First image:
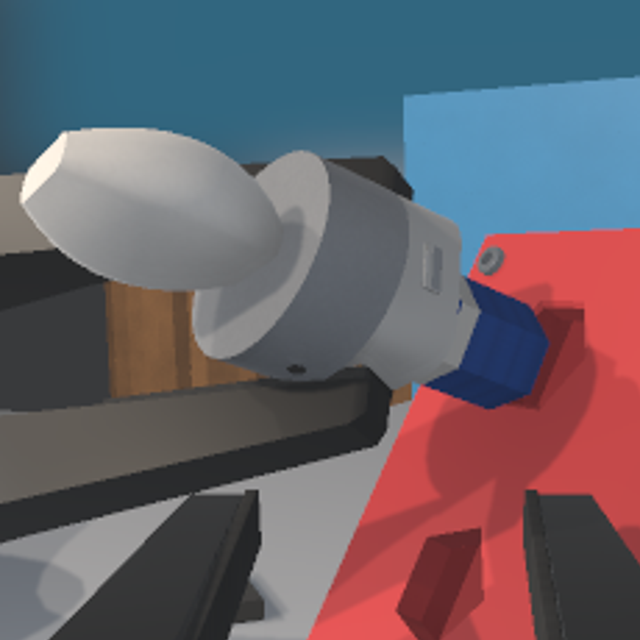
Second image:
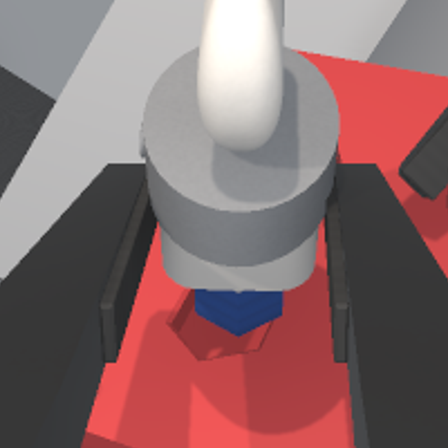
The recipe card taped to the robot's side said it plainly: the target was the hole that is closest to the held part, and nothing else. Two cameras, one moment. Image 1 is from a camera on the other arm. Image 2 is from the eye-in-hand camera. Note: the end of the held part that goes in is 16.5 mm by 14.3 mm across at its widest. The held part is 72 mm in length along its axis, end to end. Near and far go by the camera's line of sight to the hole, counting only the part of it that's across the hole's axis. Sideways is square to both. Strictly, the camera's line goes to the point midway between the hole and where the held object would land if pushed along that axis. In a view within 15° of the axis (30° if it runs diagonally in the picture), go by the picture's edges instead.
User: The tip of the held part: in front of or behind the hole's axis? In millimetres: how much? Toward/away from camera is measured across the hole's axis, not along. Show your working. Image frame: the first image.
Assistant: The first image: leading end at [513, 359], hole at [540, 353]
The second image: leading end at [239, 295], hole at [224, 311]
Let g be the gap along the axis, d the offset away from the first image's camera, and s the offset downward in the first image
s ≈ 2.9 mm
In the first image it looks 2.8 mm out along the axis: 0.81 g + 0.59 d - 0.01 s = 2.8
In the second image it looks 1.8 mm out along the axis: 0.6 g - 0.48 d - 0.64 s = 1.8
Solving: g = 4.7 mm, d = -1.7 mm
=> in front, 1.7 mm

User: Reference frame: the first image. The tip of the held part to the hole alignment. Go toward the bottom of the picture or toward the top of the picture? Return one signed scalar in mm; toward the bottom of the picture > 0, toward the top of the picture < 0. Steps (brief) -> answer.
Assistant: Leading end at [513, 359], hole at [540, 353]
Gap along the axis ≈ 4.8 mm
Pushed straight in, it lands at [535, 373]
Its miss has a component of 19.3 px toward the bottom of the picture
Scale that way ≈ 6.7 px/mm
Offset = 19.3 / 6.7 = 2.9 mm
=> -2.9

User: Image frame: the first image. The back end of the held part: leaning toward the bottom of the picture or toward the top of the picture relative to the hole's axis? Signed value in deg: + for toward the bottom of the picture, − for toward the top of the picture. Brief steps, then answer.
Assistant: Leading end at [513, 359]
50 mm back along its center line: [212, 237]
If it were straight, that would be at [235, 180]
The difference has a component of 59.8 px toward the bottom of the picture
At about 8.07 px/mm, that's 59.8 / 8.07 = 7.4 mm
Its back end leans asin(7.4 / 50) = 9° that way, so its leading end points toward the top of the picture
=> 9

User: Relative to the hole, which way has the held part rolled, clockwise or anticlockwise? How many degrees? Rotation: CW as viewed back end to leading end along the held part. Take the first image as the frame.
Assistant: anticlockwise, 22°

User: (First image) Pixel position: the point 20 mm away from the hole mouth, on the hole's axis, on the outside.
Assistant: [443, 290]

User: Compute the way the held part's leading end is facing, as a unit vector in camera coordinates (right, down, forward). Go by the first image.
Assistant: [0.77, 0.30, 0.56]

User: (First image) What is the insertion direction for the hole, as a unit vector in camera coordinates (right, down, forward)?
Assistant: [0.72, 0.44, 0.54]

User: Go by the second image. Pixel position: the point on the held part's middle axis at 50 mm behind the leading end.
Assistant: [242, 84]

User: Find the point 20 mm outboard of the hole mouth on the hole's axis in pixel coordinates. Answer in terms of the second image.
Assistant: [206, 235]

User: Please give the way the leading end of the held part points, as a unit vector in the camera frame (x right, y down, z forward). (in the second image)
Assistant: [-0.04, 0.73, 0.68]

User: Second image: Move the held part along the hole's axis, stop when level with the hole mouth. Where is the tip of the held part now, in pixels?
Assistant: [243, 312]

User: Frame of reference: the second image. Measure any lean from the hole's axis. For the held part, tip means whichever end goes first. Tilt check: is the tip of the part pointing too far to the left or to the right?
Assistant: left

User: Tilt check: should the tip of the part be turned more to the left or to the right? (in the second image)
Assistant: right

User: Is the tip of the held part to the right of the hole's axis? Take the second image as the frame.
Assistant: yes

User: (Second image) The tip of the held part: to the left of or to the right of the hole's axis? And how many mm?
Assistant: right, 3.1 mm
